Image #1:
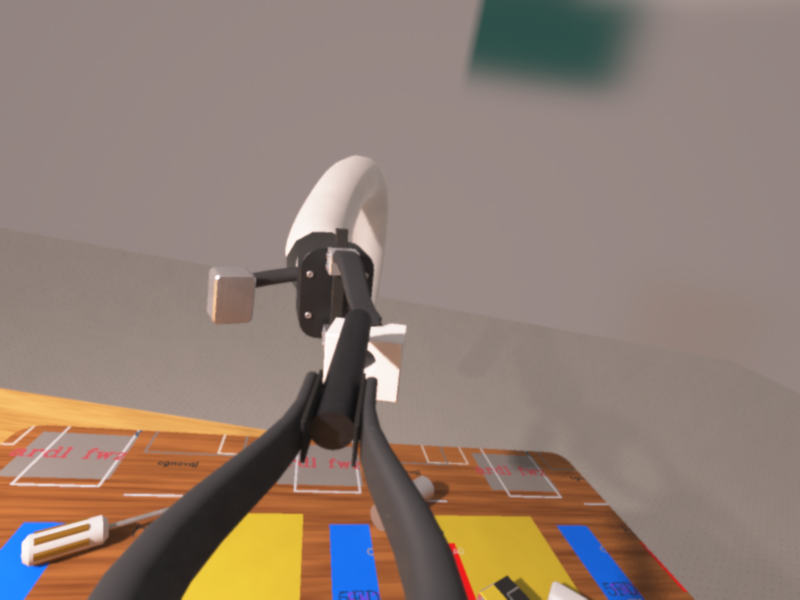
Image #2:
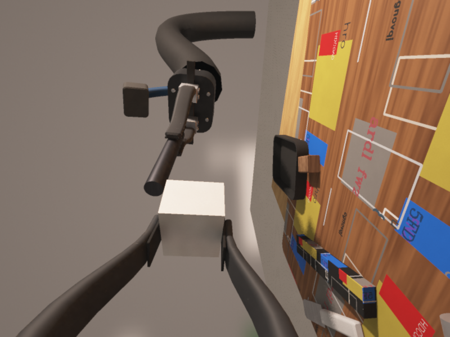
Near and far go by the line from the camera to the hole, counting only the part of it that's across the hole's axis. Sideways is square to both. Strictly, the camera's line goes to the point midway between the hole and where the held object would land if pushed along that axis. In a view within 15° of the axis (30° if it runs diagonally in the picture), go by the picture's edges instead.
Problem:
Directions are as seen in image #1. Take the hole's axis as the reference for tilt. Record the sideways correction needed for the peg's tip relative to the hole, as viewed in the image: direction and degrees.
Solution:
Right, 5°
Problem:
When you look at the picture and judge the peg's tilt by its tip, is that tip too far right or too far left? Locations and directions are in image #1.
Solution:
The tip is too far left.
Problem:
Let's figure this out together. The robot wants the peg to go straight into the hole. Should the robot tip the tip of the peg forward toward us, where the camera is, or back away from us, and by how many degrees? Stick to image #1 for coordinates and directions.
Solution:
Back away from us, 2 degrees.
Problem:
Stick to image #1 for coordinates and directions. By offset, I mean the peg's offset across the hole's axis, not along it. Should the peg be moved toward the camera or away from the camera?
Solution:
away from the camera
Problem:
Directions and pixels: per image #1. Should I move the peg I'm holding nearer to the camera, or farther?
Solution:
I should move it farther.
